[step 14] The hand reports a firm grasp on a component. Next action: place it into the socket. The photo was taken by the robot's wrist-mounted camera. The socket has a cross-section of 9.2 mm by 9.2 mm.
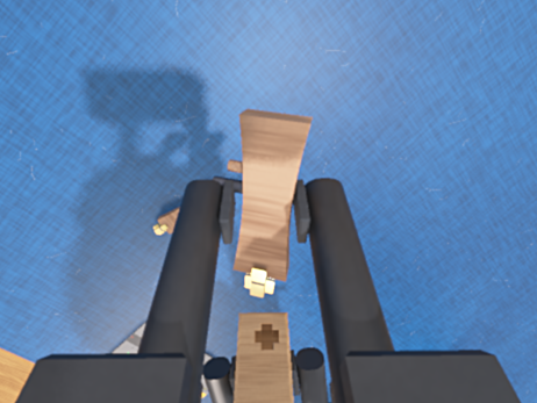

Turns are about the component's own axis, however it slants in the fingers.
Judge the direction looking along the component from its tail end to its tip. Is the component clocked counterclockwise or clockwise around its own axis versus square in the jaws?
clockwise
